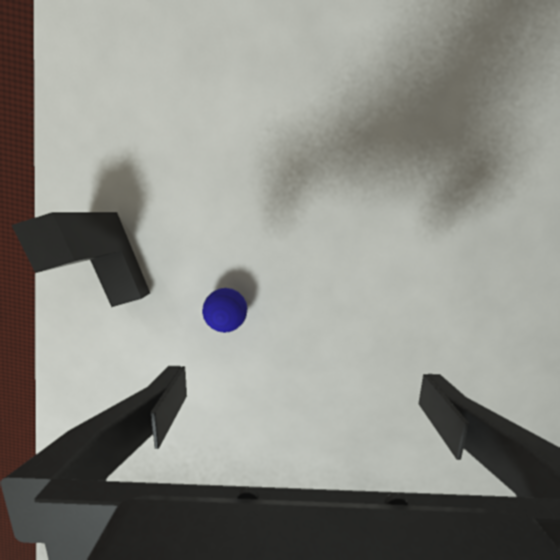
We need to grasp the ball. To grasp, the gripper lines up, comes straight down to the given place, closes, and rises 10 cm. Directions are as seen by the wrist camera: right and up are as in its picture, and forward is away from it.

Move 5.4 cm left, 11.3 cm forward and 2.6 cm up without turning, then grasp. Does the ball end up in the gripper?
Yes

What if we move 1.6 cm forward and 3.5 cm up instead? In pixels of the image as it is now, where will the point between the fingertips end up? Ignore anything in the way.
(300, 307)

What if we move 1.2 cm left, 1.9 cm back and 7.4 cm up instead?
(277, 218)
